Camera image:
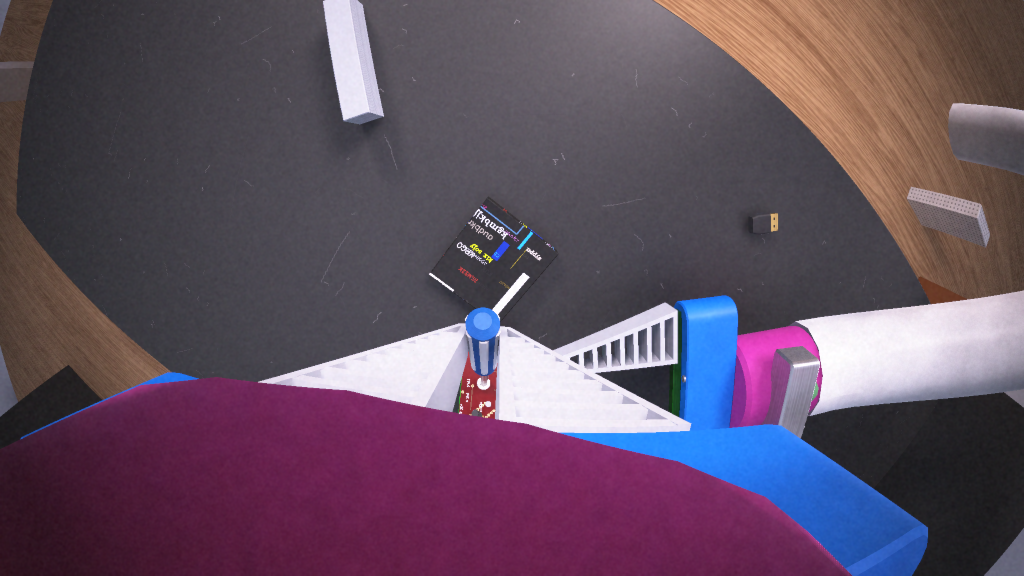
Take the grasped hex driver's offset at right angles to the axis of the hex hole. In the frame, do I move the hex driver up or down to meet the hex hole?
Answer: down
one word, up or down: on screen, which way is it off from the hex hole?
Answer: up
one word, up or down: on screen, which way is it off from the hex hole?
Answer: up
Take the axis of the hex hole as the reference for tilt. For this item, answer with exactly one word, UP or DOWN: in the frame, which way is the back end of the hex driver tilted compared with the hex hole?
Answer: UP
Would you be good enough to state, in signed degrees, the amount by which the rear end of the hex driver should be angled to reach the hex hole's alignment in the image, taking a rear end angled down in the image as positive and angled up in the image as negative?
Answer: +10°
